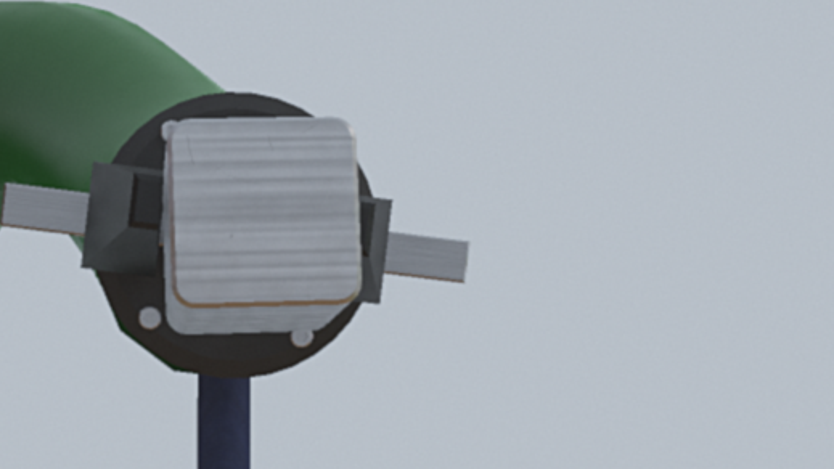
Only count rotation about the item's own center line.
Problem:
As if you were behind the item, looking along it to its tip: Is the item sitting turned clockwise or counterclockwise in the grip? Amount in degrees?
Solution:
Clockwise, 9 deg

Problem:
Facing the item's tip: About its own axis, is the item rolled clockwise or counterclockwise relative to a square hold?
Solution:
Counterclockwise

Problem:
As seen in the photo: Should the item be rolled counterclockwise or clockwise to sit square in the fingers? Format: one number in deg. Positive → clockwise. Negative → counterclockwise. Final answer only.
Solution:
9

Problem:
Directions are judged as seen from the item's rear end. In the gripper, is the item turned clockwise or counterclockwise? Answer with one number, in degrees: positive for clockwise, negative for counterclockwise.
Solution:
9
